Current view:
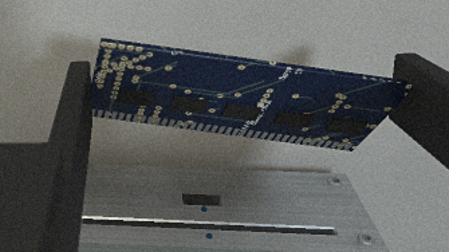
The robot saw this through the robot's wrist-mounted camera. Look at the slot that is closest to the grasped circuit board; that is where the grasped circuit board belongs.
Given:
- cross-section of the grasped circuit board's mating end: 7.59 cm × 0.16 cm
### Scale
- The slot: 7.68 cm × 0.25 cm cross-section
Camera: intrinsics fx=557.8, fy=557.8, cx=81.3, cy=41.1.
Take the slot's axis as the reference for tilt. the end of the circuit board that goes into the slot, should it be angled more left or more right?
right
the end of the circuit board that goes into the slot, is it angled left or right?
left
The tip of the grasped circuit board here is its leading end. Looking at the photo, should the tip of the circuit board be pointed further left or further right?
It should be pointed further right.
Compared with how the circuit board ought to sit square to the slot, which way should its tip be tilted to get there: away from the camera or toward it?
Toward it
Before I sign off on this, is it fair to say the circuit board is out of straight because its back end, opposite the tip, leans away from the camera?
No
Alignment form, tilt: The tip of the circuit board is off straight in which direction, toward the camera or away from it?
The tip is off straight by 22° away from the camera.
